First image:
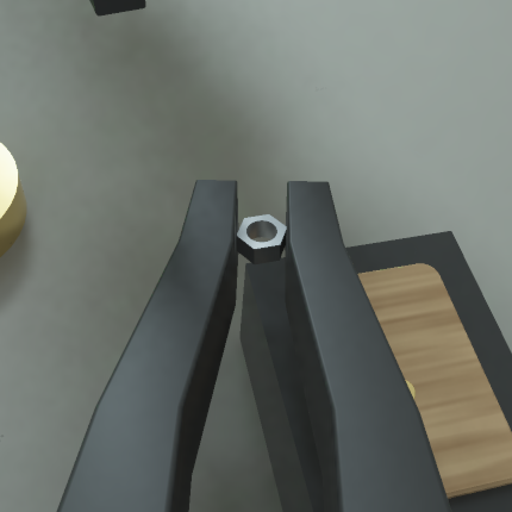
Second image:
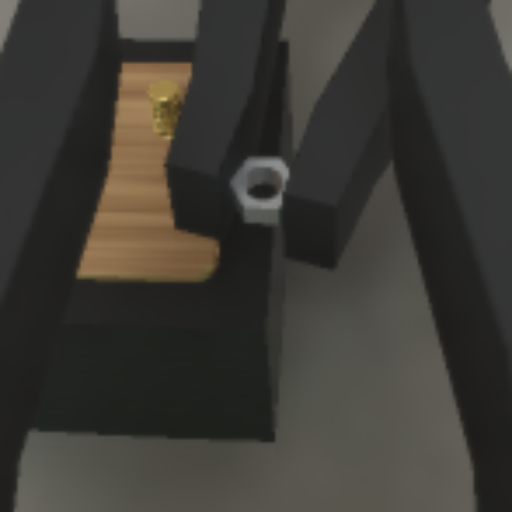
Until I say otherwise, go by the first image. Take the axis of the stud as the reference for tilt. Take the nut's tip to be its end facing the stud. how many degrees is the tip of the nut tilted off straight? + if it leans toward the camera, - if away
+7°

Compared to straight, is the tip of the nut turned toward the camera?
Yes

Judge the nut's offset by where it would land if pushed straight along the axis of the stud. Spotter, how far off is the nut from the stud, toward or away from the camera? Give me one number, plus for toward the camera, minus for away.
-19.6 mm

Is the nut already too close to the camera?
No

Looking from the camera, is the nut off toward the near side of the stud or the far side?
Far side

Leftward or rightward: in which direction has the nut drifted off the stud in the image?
Leftward

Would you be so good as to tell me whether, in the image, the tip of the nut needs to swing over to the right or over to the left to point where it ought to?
It needs to swing 5° over to the left.
